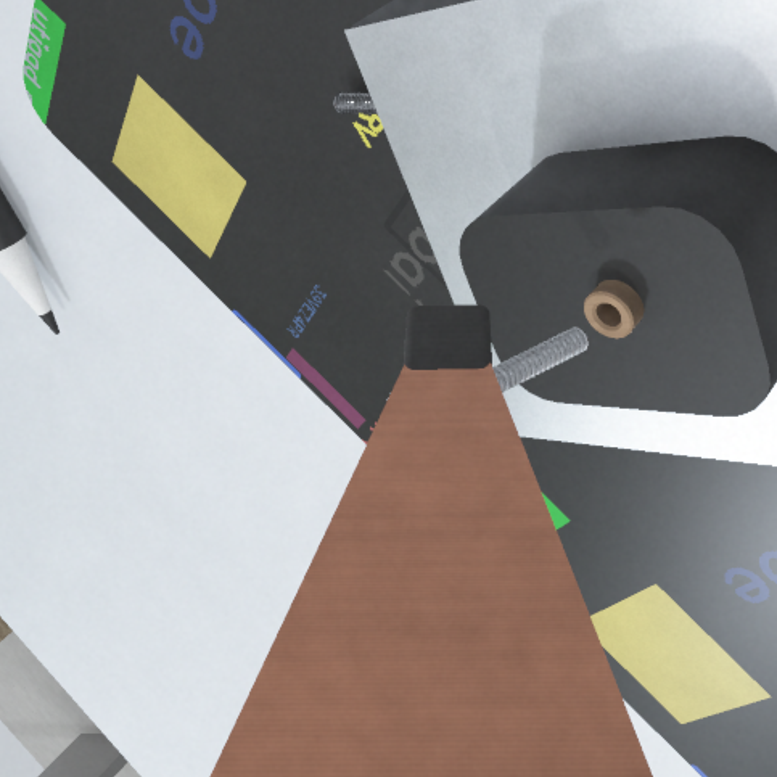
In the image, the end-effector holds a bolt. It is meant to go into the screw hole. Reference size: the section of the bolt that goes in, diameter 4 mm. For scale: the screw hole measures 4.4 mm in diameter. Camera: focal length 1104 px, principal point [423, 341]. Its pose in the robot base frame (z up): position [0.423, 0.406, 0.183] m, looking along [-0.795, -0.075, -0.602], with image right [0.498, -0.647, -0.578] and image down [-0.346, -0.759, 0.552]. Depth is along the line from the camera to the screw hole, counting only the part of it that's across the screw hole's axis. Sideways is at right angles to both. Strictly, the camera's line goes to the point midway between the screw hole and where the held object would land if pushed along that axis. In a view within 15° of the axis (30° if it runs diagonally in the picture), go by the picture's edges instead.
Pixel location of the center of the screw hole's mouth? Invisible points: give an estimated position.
[607, 316]

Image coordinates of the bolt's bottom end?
[579, 338]

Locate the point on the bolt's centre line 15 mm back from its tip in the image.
[506, 375]

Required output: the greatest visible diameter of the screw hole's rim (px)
28 px

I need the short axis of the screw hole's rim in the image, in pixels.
20 px

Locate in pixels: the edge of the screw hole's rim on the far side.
[600, 323]

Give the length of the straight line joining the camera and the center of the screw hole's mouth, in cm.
17.5 cm

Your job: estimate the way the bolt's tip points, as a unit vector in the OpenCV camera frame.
[0.77, -0.35, 0.53]

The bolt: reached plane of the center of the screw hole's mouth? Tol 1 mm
No

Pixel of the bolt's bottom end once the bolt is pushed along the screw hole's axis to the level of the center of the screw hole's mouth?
[610, 304]

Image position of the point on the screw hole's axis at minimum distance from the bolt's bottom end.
[576, 350]

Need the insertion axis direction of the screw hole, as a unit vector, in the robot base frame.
[0.00, 0.00, -1.00]

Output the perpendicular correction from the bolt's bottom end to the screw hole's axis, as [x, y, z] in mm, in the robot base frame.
[-2.3, -1.4, 0.0]

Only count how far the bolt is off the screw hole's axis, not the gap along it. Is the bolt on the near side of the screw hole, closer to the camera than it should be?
Yes

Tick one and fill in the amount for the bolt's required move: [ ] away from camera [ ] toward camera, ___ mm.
Away from camera, 2.5 mm

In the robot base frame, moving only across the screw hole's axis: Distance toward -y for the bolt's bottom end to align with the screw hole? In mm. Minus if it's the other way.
1.4

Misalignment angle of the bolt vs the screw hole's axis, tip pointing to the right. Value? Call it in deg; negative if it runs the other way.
17

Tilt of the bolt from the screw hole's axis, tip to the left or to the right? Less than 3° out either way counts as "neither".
Right
